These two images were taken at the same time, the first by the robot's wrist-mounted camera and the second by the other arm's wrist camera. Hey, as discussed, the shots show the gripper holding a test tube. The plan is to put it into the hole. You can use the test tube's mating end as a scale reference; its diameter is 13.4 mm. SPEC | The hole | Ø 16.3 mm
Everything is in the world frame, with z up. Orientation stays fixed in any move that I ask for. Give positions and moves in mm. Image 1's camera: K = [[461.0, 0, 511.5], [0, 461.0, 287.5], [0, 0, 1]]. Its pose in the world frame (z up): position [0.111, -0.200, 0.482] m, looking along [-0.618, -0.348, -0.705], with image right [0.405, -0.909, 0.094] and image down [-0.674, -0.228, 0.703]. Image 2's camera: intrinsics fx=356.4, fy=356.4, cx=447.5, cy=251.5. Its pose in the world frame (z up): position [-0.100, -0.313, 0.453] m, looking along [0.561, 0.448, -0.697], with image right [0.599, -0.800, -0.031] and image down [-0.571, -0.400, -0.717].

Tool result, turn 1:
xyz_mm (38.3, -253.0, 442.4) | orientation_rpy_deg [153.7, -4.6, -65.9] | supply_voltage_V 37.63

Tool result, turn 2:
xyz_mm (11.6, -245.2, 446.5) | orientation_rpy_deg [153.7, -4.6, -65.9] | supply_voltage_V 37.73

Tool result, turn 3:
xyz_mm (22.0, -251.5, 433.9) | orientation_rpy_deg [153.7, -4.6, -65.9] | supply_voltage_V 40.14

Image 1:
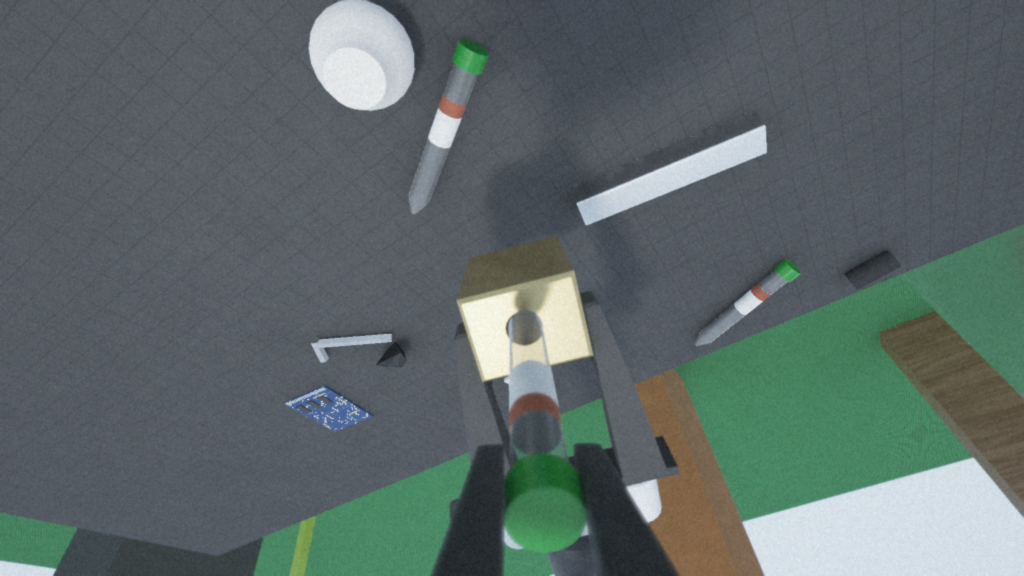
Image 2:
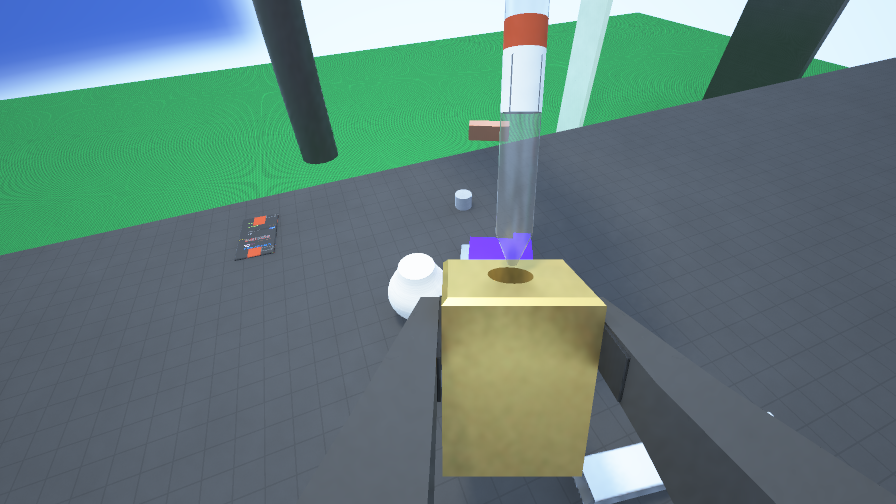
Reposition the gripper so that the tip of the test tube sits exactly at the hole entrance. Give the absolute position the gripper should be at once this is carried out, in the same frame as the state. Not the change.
(15.6, -254.2, 435.6)
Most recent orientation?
[153.7, -4.6, -65.9]
